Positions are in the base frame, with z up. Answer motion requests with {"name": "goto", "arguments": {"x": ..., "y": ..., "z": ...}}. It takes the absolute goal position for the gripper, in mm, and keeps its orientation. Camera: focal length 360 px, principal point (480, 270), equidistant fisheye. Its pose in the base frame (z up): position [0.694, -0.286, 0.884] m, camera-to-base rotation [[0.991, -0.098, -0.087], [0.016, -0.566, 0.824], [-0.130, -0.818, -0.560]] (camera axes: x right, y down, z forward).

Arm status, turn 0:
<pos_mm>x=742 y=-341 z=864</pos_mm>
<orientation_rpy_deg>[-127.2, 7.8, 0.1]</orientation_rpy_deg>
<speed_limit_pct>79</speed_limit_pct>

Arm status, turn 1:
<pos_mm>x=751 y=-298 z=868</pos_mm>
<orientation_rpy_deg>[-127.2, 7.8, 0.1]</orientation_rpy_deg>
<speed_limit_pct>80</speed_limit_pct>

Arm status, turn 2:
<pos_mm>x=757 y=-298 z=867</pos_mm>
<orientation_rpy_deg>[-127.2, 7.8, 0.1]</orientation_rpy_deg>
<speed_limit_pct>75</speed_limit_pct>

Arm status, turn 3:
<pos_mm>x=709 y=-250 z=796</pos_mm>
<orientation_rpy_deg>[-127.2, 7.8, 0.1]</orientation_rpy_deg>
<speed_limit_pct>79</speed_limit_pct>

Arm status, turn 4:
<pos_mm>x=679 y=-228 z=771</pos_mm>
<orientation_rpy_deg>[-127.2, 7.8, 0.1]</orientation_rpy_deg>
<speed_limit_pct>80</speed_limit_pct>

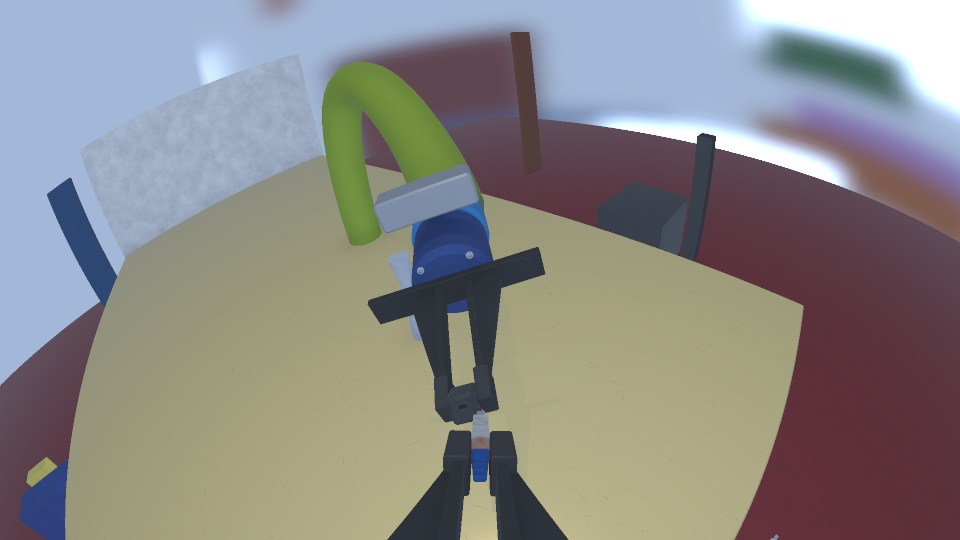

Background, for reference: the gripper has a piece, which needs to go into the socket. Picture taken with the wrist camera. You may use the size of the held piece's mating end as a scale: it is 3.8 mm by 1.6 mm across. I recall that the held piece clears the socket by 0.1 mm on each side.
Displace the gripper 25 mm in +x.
{"name": "goto", "arguments": {"x": 704, "y": -228, "z": 771}}
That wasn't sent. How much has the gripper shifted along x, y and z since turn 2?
x=-78 y=70 z=-96
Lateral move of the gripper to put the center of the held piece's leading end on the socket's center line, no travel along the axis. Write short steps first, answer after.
Now at x=679 y=-228 z=771
Move by x=-8 y=1 z=2
x: 679 - 8 = 671
y: -228 + 1 = -227
z: 771 + 2 = 773
=> {"name": "goto", "arguments": {"x": 671, "y": -227, "z": 773}}
